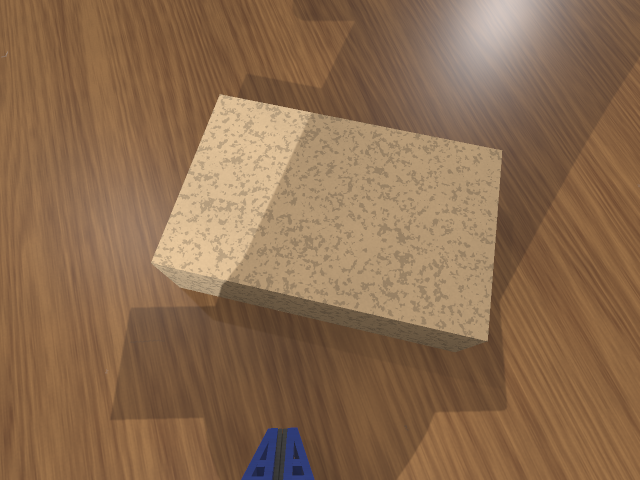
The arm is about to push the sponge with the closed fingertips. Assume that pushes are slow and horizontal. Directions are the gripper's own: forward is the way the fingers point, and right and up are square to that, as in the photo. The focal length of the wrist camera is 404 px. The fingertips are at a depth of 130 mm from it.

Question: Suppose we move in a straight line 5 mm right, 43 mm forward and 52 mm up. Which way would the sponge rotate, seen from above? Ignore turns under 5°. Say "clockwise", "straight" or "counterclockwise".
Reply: clockwise
